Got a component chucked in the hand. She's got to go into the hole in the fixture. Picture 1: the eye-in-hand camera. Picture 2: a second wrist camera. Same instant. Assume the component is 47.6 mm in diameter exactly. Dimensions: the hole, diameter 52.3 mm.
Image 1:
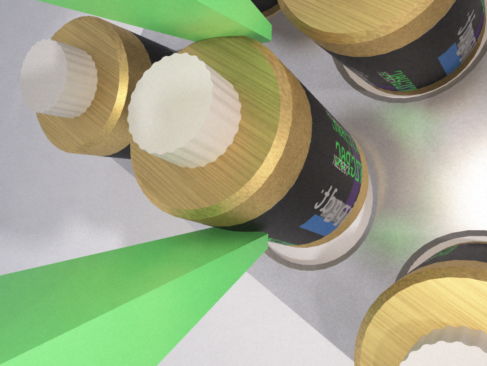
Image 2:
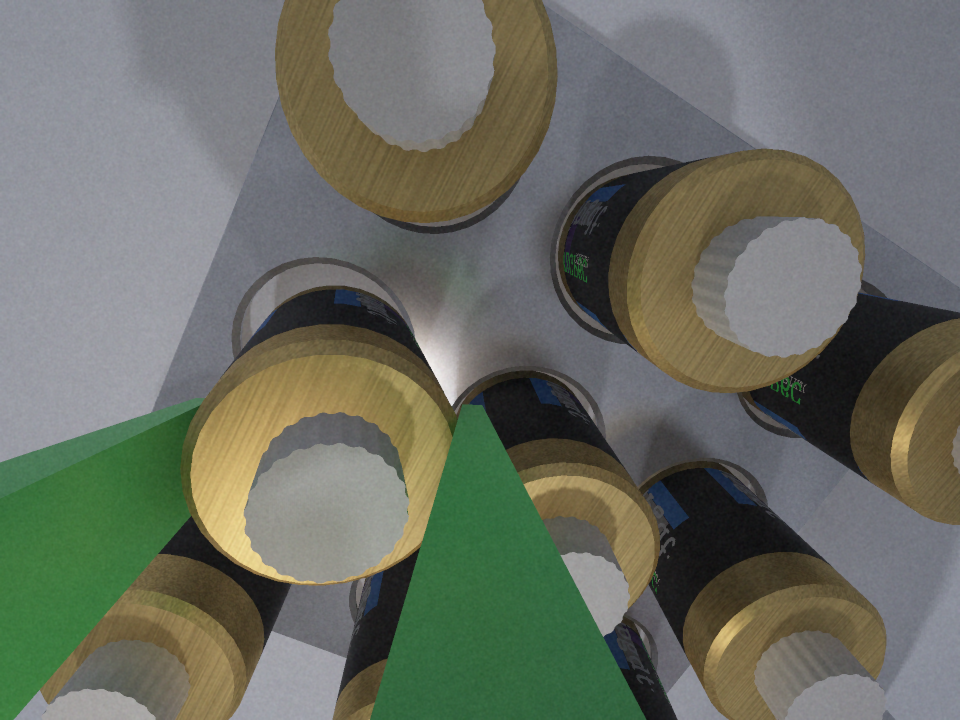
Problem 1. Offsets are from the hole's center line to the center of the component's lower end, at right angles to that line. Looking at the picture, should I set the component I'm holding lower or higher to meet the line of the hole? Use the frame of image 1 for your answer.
lower

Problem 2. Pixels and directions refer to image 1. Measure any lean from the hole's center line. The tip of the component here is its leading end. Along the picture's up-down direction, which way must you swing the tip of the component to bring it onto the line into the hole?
Upward

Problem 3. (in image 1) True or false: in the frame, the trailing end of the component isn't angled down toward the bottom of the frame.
True

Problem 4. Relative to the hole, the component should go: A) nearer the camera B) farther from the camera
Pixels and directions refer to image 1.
B
